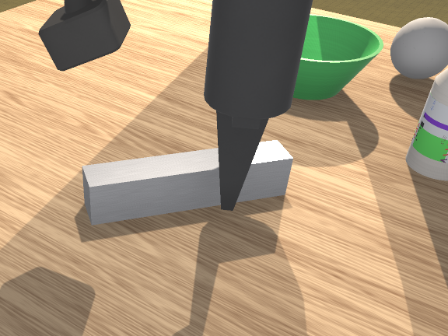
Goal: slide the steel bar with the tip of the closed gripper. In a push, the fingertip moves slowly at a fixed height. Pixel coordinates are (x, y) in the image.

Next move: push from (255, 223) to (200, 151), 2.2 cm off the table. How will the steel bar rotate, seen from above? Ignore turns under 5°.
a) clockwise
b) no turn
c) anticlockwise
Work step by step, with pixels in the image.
In the image, it goes mostly up.
The center of mass is at (187, 181). Projected to the push's height, it's at (188, 173).
The push's line passes right of the center of mass.
Pushing up, right of the center of mass, turns it counterclockwise.
Answer: c
